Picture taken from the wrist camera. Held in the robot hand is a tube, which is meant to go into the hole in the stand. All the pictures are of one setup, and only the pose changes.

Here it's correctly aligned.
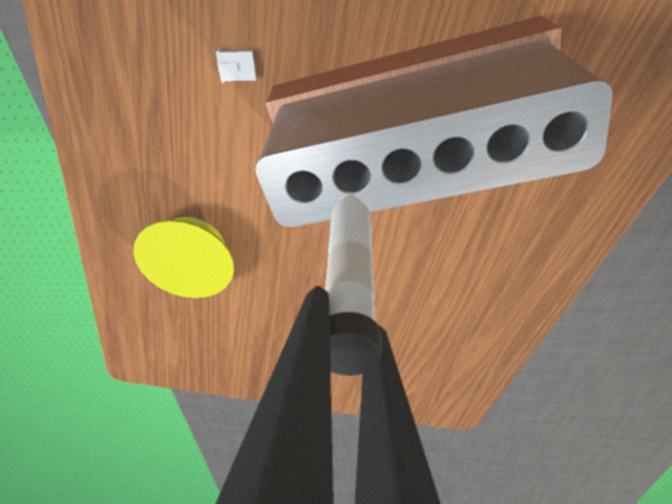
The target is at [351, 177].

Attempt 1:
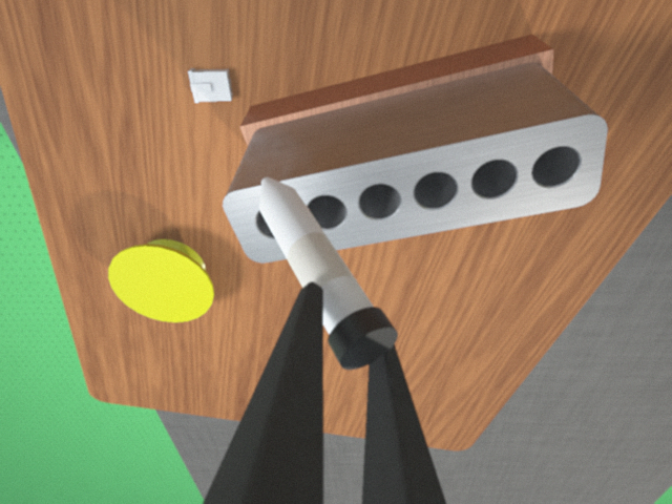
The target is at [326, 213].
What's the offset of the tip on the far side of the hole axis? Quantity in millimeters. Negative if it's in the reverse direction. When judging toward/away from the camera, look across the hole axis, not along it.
-11
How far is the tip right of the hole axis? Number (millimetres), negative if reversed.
-26
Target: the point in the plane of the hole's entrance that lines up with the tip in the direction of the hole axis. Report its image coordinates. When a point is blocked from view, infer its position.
[267, 177]

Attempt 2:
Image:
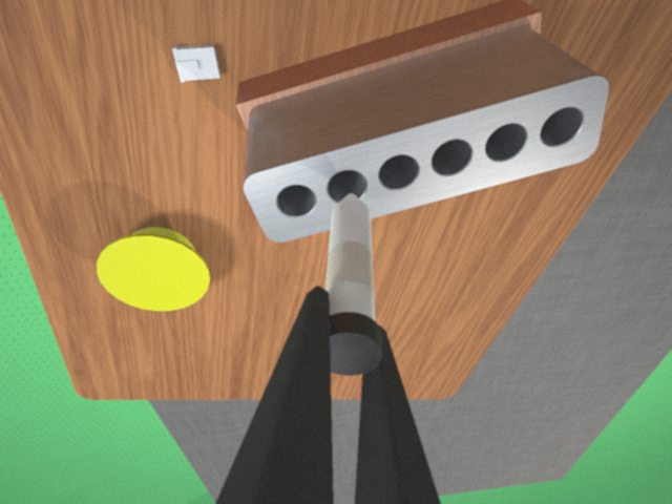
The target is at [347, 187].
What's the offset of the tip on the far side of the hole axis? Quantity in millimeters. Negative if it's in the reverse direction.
2
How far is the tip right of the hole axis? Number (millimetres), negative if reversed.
1
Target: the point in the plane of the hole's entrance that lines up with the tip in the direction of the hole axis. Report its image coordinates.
[349, 191]

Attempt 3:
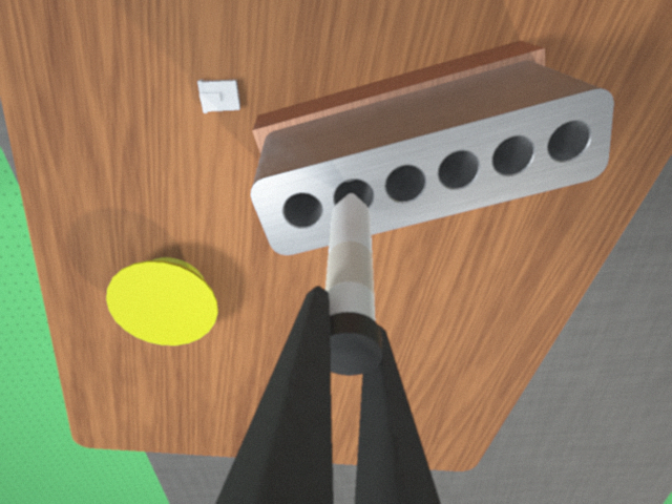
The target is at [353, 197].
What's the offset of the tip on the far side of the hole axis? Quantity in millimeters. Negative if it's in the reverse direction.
-1
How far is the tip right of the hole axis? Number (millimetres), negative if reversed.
-1
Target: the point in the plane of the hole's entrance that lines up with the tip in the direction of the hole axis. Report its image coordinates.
[350, 195]

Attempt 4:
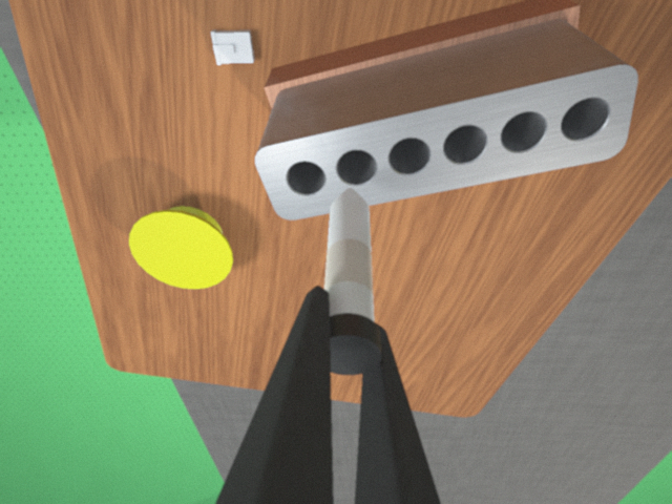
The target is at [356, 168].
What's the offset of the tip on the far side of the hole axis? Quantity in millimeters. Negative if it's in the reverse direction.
5
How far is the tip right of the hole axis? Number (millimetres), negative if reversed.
-3
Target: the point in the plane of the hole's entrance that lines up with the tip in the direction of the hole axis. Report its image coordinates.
[350, 178]

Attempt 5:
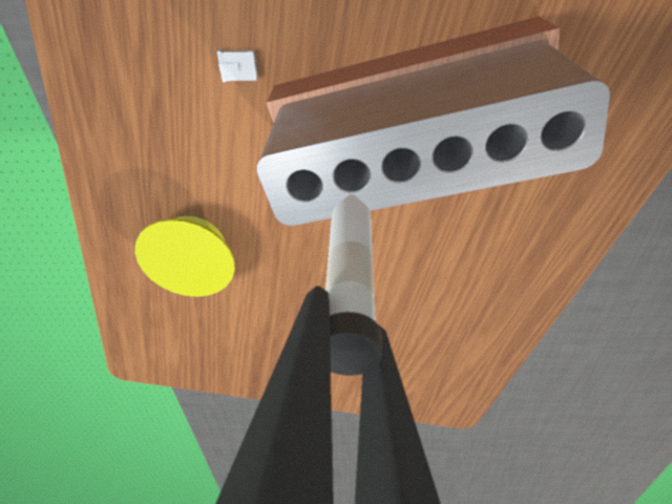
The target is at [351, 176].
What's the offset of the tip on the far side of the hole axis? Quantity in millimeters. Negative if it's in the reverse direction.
0
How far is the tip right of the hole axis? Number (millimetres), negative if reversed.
0
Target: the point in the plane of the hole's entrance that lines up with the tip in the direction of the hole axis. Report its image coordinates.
[352, 175]

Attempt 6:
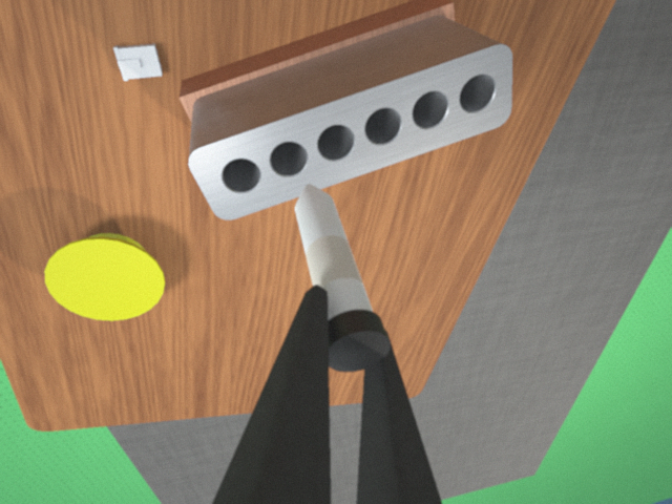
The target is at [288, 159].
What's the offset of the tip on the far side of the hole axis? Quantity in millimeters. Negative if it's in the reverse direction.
2
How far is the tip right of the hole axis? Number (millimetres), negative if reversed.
4
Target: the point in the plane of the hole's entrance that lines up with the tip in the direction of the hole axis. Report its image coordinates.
[299, 160]

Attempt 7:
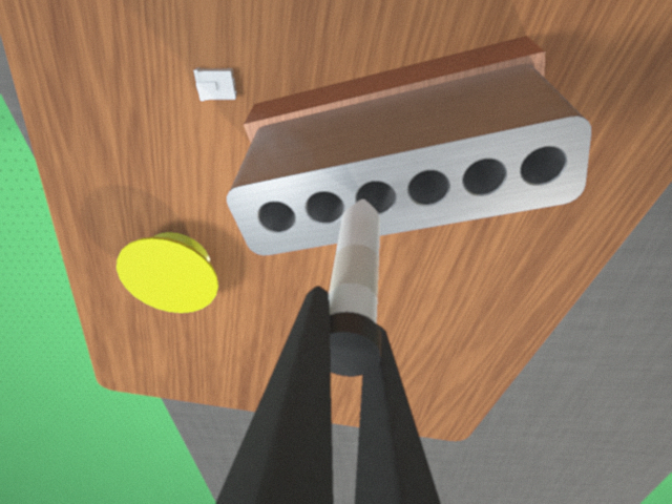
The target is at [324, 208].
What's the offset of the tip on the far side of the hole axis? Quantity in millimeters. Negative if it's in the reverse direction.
-6
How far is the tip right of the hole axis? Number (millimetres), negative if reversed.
16
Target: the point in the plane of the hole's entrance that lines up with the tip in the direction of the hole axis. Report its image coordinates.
[362, 198]
